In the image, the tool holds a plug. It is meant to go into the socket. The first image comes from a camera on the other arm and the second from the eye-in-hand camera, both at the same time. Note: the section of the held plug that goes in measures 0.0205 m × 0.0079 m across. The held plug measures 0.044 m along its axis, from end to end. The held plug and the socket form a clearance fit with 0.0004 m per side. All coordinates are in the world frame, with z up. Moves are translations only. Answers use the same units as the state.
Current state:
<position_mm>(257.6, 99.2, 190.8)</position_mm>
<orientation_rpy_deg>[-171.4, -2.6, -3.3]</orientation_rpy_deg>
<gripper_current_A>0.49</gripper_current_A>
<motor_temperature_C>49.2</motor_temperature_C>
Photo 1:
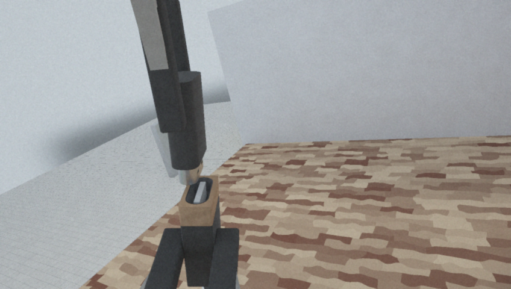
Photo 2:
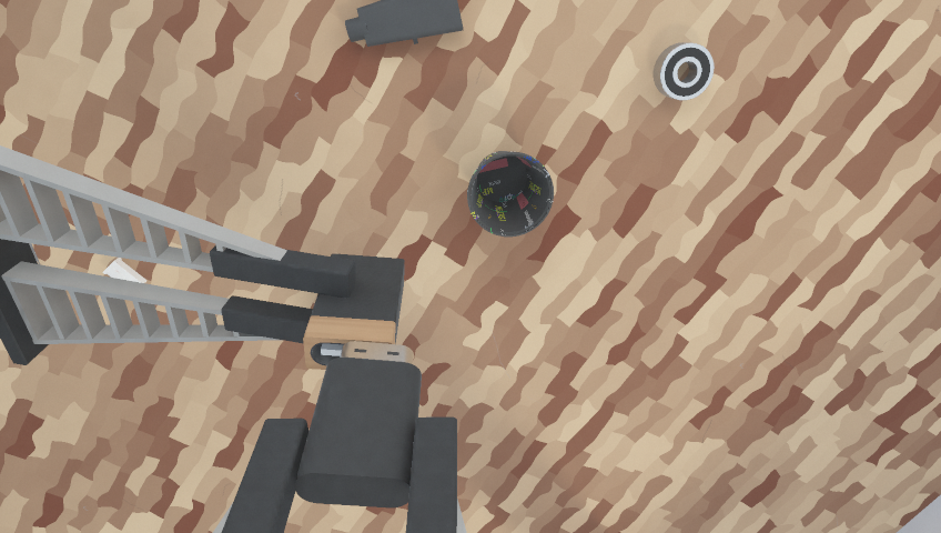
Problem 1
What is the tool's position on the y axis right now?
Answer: 99.2 mm
